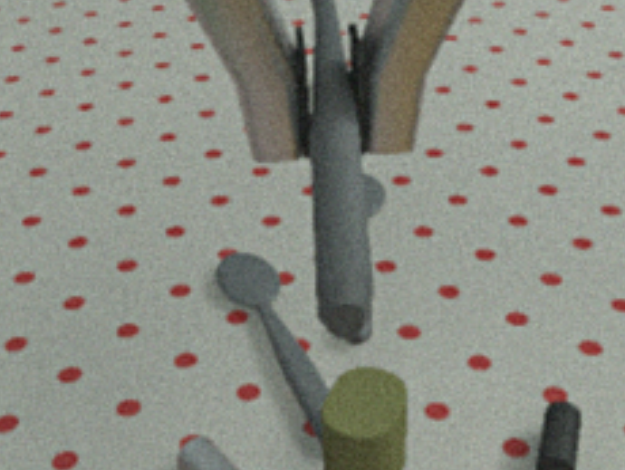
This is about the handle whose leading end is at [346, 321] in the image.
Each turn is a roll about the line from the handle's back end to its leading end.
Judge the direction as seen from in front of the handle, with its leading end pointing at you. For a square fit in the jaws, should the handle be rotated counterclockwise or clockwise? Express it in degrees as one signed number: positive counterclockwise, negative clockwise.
5
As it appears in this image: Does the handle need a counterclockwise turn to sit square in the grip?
Yes
